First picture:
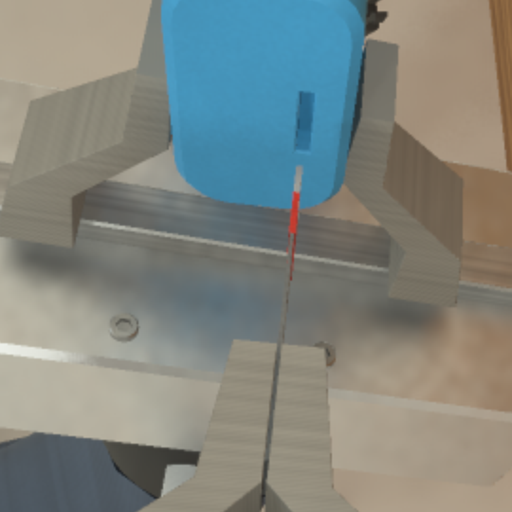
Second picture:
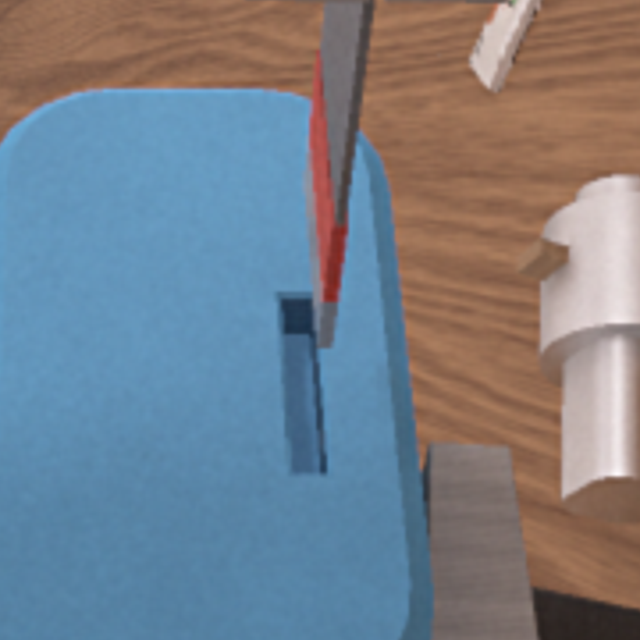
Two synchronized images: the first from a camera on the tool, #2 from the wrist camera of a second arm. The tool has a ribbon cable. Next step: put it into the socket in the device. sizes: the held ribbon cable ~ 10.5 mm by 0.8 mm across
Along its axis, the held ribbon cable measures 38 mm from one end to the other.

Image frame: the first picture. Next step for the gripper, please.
It's lined up and straight, so push it straight in.
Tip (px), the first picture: (297, 191)
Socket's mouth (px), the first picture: (304, 124)
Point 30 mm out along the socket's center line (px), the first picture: (283, 319)
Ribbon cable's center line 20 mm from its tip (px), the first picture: (282, 328)
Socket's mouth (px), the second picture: (304, 381)
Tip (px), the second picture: (317, 262)
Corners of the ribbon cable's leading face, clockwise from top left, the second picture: (303, 180), (318, 180), (332, 348), (316, 348)
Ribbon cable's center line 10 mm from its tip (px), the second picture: (332, 134)
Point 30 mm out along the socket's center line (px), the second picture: (347, 0)
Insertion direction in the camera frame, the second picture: [-0.11, 0.53, 0.84]
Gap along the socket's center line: 11 mm
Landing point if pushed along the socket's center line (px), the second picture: (304, 381)
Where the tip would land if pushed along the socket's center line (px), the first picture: (304, 124)
